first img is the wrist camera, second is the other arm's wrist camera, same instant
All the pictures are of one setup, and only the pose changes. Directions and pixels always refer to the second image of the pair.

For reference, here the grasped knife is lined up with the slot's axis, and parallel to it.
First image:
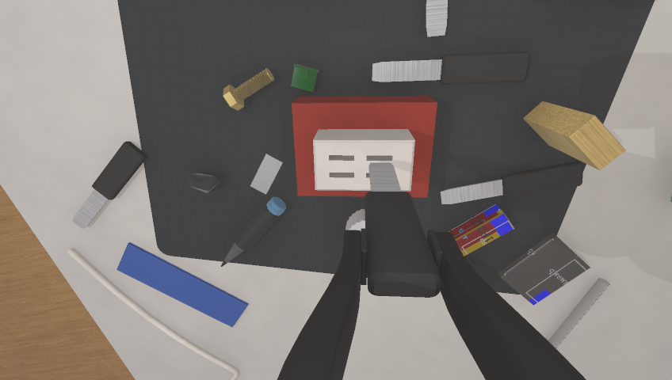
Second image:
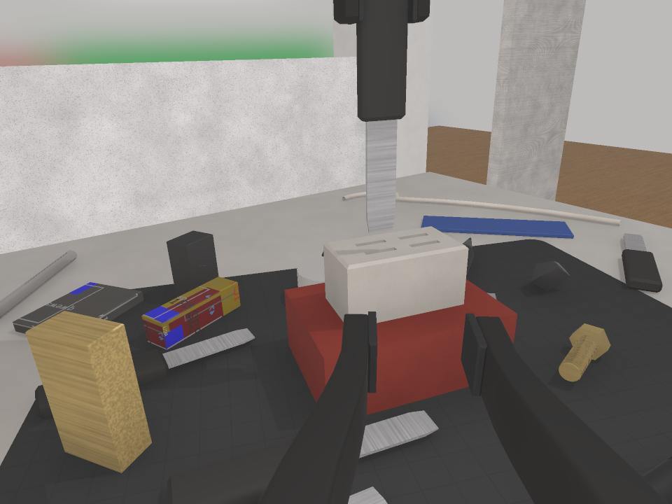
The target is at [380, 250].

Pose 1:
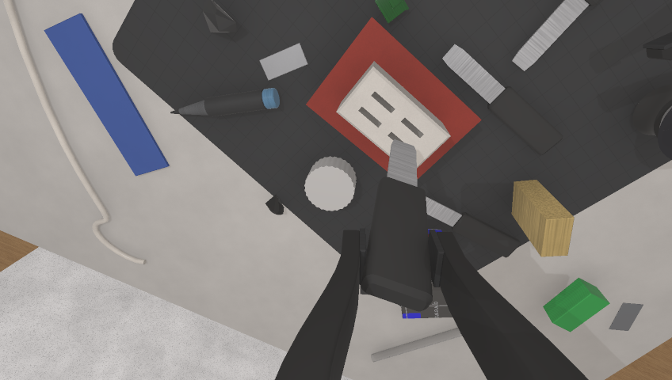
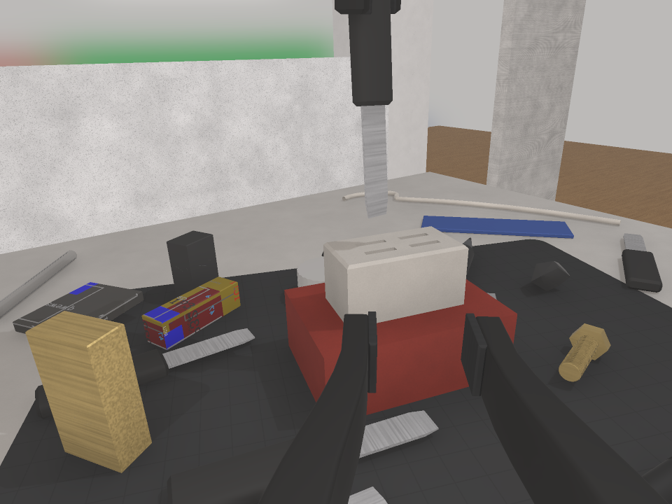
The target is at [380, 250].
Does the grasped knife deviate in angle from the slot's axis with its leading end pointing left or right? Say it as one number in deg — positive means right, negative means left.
2.4
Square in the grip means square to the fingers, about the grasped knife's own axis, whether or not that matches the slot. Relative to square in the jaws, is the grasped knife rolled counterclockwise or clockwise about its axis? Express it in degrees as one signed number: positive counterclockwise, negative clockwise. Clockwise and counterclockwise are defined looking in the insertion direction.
-16.8
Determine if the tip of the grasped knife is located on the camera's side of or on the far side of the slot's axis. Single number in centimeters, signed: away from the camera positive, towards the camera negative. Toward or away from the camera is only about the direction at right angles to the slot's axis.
0.81
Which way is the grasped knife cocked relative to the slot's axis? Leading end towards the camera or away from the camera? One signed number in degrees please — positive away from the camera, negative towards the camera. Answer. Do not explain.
-5.9
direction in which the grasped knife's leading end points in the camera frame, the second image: [0.06, 0.96, 0.28]

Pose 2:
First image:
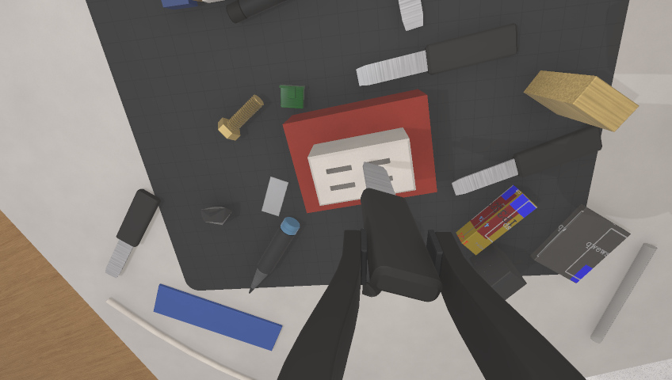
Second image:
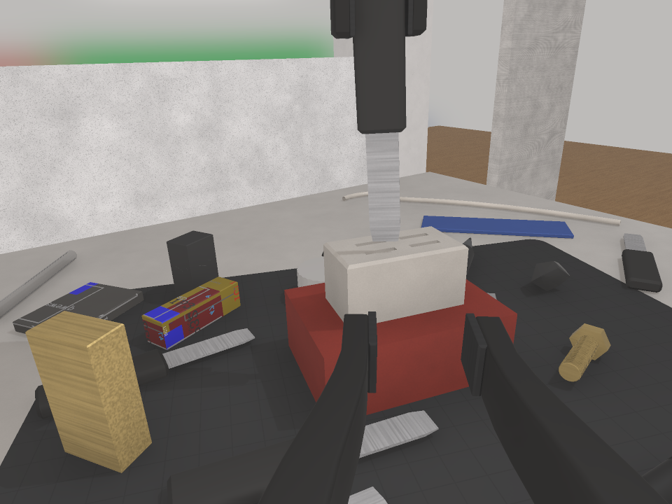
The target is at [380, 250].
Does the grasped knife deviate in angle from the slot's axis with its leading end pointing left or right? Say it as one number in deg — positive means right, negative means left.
2.3
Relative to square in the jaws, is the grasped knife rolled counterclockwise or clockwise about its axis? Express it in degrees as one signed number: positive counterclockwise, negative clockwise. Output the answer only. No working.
-17.1
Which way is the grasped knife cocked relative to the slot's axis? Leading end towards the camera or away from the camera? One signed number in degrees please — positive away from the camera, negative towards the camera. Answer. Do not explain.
1.1
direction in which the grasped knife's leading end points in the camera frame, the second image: [0.07, 0.92, 0.40]

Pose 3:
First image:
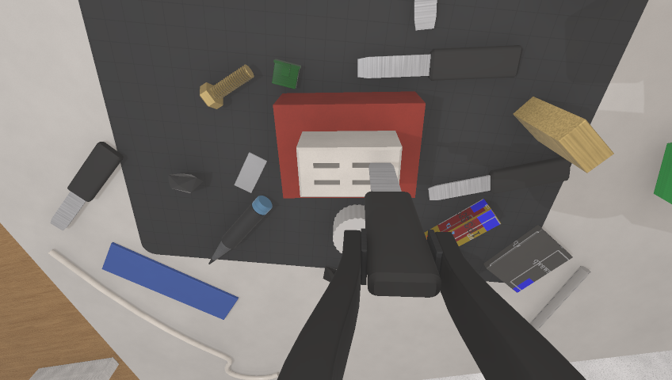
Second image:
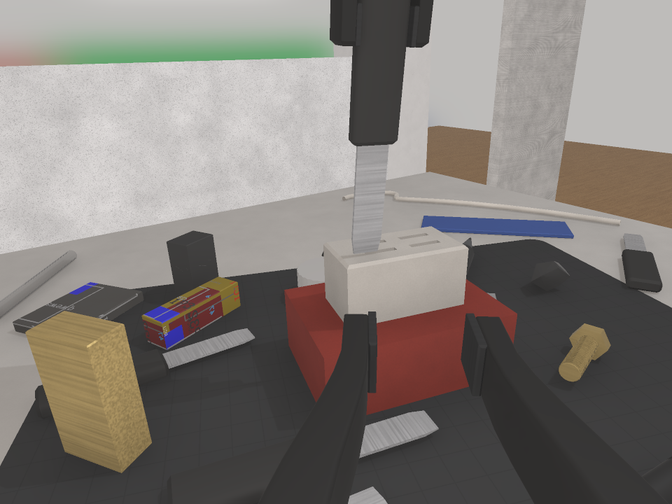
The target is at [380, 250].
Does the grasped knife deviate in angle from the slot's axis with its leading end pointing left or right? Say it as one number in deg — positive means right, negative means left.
-3.9
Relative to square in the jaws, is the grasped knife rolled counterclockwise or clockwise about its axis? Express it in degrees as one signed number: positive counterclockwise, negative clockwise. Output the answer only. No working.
0.0
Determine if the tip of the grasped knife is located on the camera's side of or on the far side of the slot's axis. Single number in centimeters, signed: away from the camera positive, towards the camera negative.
-0.61
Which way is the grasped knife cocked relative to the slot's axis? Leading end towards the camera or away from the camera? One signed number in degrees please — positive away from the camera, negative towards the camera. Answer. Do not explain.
4.0
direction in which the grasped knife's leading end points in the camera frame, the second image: [-0.03, 0.89, 0.45]
